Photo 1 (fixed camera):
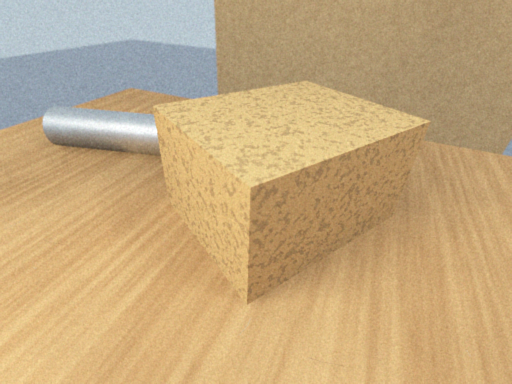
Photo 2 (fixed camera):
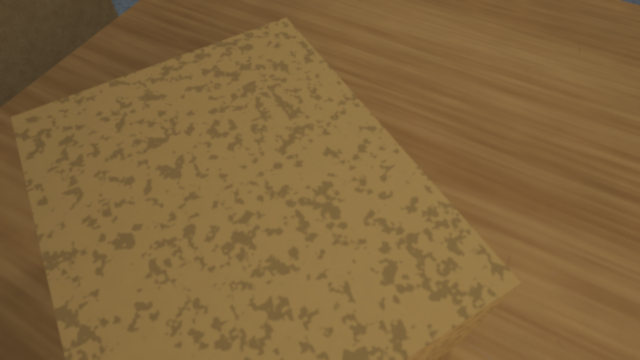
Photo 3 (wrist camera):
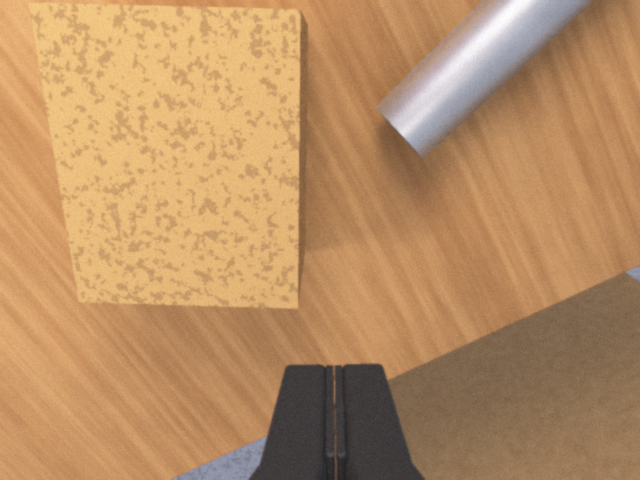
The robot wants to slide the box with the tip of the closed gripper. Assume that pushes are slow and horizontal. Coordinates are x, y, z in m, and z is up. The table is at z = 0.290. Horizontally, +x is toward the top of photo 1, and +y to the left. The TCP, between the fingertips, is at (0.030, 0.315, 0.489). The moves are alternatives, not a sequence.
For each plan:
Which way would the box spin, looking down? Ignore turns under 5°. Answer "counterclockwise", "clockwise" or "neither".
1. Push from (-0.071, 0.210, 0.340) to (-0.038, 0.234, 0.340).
counterclockwise
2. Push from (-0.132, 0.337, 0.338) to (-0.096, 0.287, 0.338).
counterclockwise
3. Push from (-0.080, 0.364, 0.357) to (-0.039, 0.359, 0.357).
clockwise
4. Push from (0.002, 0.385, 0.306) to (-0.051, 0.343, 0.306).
counterclockwise
